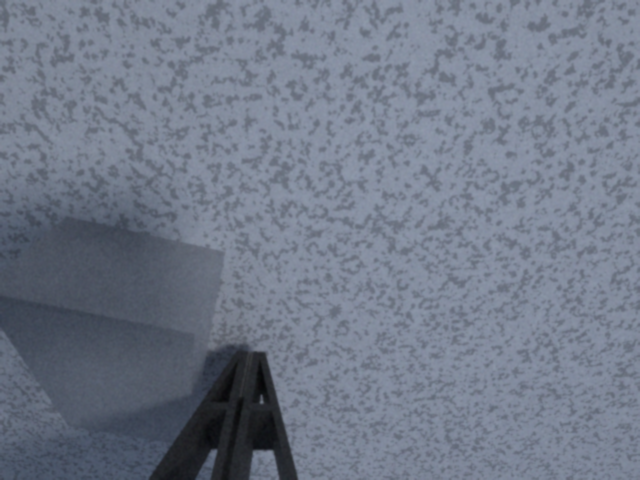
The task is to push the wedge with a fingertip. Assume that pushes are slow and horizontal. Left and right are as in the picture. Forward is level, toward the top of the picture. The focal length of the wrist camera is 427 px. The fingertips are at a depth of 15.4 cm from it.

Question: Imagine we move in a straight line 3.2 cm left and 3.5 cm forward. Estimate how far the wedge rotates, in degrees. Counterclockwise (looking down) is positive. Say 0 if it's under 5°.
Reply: 30
